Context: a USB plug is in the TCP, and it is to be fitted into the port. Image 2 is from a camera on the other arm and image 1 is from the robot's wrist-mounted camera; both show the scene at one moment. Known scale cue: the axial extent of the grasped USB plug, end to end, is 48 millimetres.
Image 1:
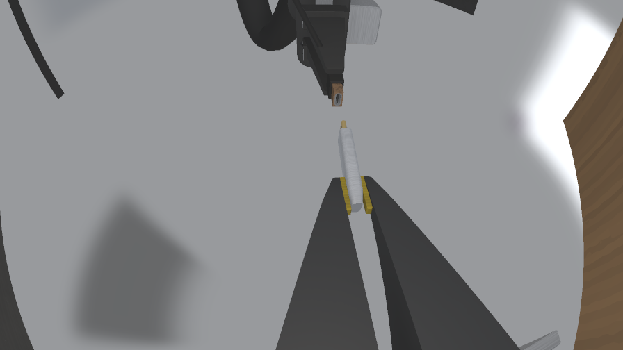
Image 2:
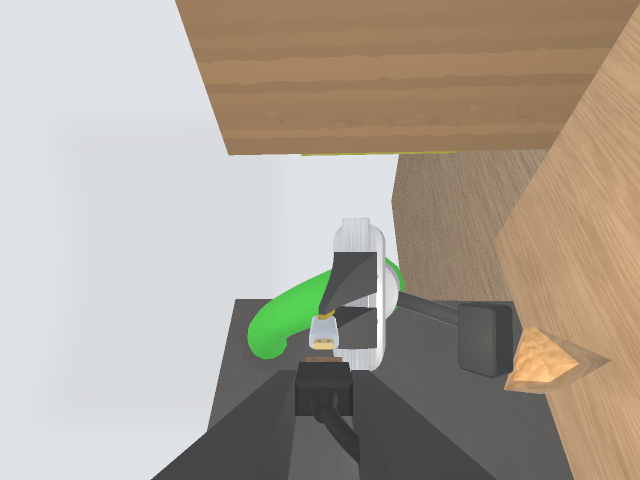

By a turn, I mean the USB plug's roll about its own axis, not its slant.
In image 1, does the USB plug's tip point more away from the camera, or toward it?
away
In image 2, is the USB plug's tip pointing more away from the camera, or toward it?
toward
